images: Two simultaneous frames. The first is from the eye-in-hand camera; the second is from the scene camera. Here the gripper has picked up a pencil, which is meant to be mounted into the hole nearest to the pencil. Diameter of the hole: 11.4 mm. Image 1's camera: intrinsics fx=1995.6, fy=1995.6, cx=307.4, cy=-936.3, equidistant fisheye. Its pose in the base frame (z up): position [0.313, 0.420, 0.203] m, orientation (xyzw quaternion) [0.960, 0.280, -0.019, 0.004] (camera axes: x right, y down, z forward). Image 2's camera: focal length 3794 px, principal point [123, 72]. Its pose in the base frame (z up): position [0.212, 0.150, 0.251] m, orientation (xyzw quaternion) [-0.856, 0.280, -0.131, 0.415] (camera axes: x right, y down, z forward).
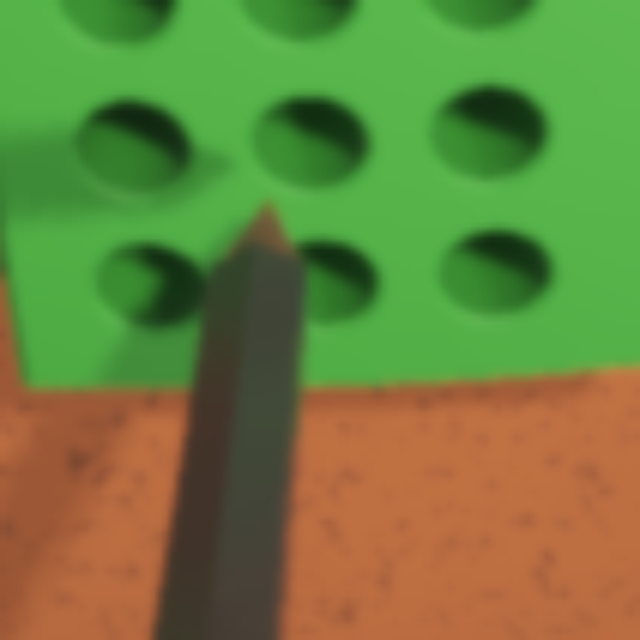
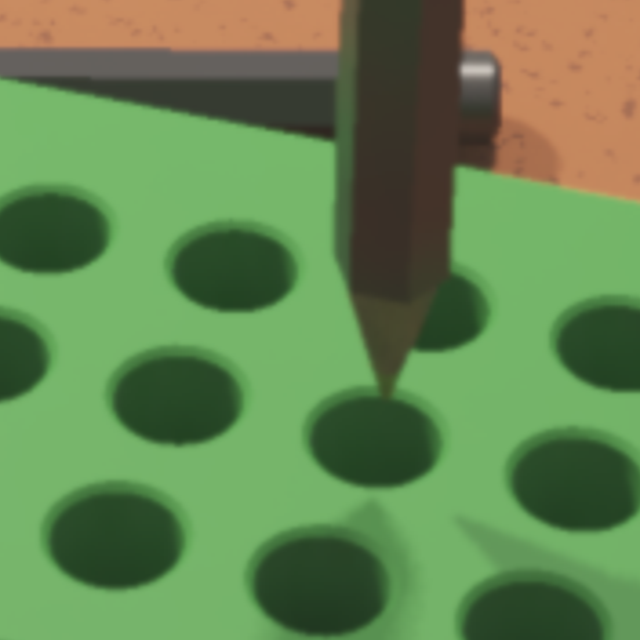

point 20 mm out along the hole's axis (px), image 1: [300, 255]
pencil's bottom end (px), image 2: [385, 395]
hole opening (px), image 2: [376, 436]
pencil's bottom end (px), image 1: [268, 203]
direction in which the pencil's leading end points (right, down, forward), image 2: [0.01, 0.78, 0.62]
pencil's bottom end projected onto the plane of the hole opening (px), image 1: [273, 160]
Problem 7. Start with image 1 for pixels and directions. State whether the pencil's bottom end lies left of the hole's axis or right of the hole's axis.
left
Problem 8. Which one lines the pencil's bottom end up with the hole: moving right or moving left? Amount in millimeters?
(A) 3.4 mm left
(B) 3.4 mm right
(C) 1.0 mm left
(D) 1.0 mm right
B
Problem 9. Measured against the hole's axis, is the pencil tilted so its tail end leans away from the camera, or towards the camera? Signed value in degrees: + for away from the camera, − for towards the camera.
0
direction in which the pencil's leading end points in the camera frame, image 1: [0.04, 0.01, 1.00]
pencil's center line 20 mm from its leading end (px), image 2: [393, 210]
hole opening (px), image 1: [309, 146]
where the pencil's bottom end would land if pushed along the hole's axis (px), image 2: [382, 468]
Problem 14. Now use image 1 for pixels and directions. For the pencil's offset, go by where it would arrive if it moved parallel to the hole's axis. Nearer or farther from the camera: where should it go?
nearer
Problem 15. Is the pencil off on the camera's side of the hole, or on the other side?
the other side
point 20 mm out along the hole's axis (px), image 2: [384, 258]
